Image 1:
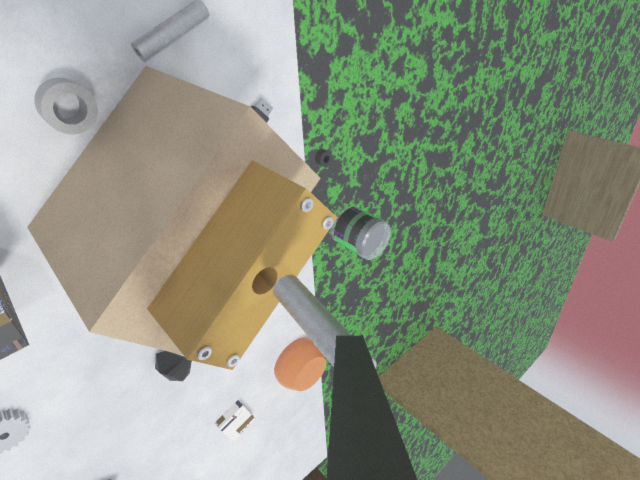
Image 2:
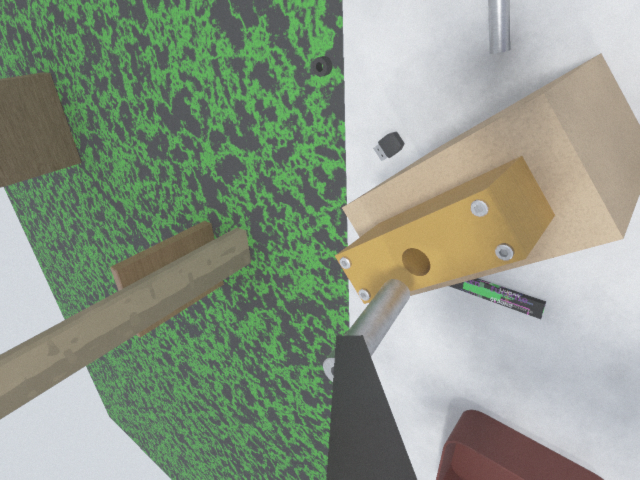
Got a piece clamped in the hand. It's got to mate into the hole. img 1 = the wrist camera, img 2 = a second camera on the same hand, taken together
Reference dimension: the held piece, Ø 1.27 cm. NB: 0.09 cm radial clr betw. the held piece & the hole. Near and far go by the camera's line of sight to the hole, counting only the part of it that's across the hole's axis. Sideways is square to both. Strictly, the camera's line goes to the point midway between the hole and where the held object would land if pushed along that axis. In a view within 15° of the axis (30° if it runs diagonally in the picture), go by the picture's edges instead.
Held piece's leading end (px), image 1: [285, 286]
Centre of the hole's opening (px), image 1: [265, 280]
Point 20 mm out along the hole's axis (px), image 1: [291, 302]
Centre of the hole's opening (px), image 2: [415, 262]
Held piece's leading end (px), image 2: [396, 291]
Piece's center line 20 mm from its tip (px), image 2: [378, 317]
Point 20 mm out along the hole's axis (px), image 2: [393, 283]
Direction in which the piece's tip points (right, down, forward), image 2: [0.51, -0.44, 0.74]
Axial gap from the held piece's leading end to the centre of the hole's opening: 1.63 cm
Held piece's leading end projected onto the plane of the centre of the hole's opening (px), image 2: [414, 273]
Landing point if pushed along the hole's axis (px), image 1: [263, 269]
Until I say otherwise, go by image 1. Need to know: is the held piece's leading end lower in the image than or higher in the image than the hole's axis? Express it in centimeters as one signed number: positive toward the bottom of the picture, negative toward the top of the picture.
-0.37
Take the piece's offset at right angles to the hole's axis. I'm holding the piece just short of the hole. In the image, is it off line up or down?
up
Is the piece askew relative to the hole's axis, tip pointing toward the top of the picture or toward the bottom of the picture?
Up
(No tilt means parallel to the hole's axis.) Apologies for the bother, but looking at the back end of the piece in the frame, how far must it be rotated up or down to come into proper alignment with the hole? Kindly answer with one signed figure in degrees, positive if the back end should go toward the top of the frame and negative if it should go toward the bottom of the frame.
+8°
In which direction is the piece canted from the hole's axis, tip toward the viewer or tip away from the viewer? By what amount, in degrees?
3° away
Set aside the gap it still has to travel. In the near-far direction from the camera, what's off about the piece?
It's too near the camera.
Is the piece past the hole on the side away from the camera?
No
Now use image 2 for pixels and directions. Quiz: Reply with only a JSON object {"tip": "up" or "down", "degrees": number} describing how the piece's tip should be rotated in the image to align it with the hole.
{"tip": "down", "degrees": 6}
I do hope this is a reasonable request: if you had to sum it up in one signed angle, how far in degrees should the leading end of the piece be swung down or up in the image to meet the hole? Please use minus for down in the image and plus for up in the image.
-6°
